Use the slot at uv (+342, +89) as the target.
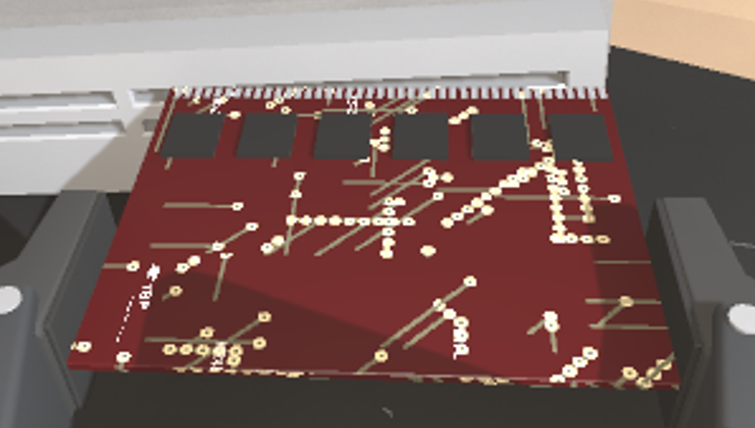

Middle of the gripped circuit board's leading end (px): x=383, y=89

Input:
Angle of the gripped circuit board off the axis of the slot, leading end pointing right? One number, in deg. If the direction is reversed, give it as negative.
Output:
0
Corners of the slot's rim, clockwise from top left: x=134, y=92, x=562, y=74, x=561, y=87, x=138, y=104
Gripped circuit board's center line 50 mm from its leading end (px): x=370, y=277
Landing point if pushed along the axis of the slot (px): x=383, y=86

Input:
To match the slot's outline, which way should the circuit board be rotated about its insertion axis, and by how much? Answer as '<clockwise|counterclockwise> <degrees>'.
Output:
counterclockwise 3

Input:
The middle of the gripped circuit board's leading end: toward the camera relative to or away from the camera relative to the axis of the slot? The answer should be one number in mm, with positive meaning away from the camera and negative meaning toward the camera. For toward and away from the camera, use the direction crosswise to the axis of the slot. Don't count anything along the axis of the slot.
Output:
-1.9

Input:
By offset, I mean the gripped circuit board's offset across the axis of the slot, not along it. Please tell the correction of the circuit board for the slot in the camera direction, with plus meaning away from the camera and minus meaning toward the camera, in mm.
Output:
+1.9 mm
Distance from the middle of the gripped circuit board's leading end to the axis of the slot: 8.3 mm
